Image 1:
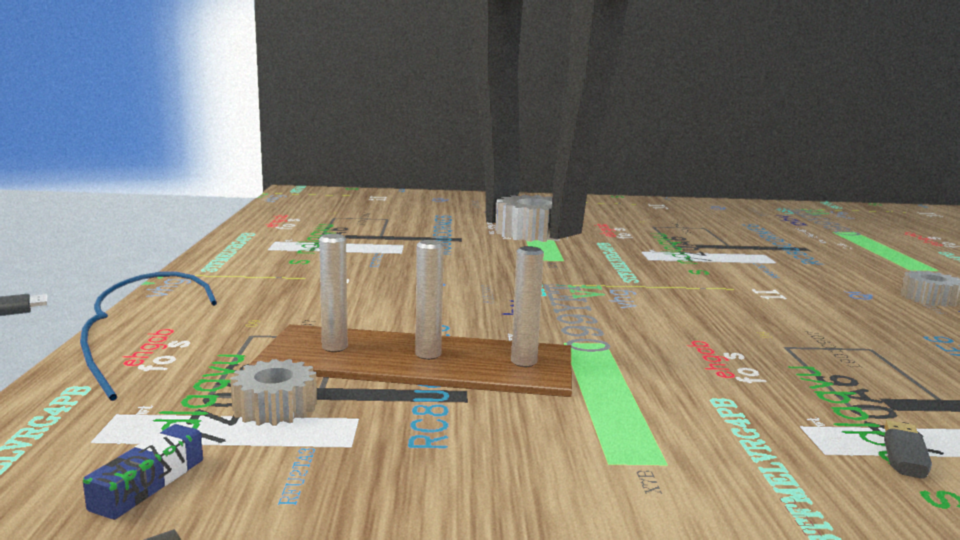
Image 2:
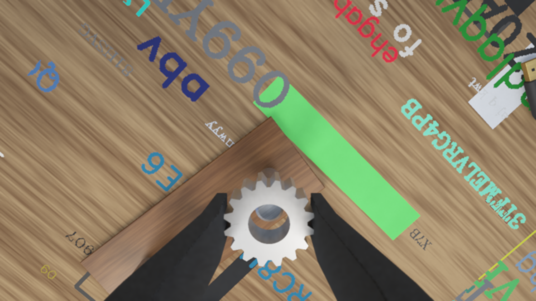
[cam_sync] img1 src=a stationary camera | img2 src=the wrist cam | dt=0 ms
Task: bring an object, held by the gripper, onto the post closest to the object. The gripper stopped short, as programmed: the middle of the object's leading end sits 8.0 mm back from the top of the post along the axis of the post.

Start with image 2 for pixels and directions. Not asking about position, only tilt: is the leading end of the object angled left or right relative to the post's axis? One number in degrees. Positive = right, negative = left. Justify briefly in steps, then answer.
Leading end at (269, 211)
10 mm back along its center line: (269, 219)
If it were straight, that would be at (269, 219)
The difference has a component of 0.0 px left
At about 2.34 px/mm, that's 0.0 / 2.34 = 0.0 mm
Its back end leans asin(0.0 / 10) = 0° that way
Answer: 0

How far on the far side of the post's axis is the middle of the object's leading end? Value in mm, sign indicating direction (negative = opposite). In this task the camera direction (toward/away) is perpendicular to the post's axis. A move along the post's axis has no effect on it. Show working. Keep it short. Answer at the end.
Image 2: leading end at (269, 211), post at (269, 209)
Image 1: leading end at (532, 232), post at (530, 248)
Let g be the gap along the axis, d the offset away from image 2's camera, and s the offset to the right in image 2
s ≈ -0.2 mm
In image 2 it looks 1.2 mm out along the axis: 0.32 g + 0.95 d = 1.2
In image 1 it looks 8.0 mm out along the axis: 0.97 g - 0.2 d - 0.16 s = 8.0
Solving: g = 7.9 mm, d = -1.4 mm
Answer: -1.4
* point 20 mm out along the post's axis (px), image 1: (532, 209)
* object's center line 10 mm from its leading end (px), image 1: (534, 213)
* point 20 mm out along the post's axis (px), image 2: (269, 224)
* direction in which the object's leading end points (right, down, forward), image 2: [0.00, -0.18, 0.98]
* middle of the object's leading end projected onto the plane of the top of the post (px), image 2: (269, 206)
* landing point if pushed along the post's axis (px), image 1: (532, 248)
